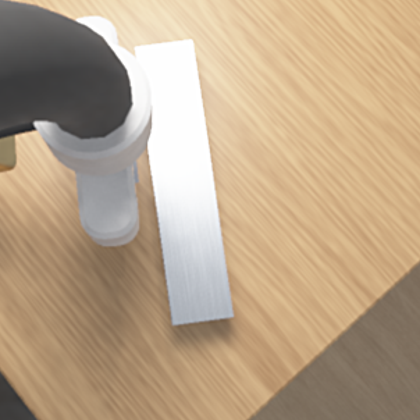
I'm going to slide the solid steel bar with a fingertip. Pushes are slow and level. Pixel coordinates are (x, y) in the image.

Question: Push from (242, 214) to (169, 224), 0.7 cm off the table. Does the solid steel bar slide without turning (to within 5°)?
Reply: No
